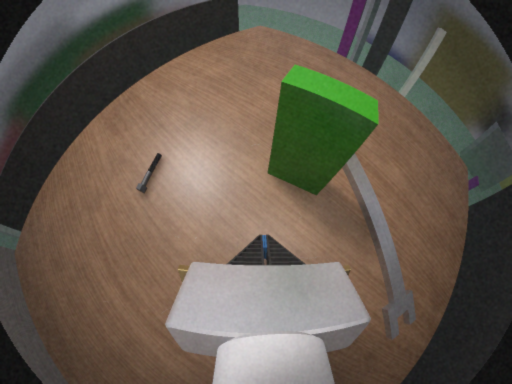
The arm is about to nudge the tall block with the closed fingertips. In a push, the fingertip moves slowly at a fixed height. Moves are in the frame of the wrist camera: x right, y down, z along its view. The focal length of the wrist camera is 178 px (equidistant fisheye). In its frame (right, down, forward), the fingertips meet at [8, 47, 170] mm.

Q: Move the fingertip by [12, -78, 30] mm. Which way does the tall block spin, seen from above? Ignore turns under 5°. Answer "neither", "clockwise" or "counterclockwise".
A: clockwise

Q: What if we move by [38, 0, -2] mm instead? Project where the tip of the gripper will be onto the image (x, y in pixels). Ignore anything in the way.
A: [302, 239]

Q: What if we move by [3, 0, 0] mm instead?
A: [266, 240]

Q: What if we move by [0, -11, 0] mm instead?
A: [263, 229]

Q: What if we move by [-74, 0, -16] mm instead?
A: [185, 242]

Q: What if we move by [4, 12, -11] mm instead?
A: [267, 255]
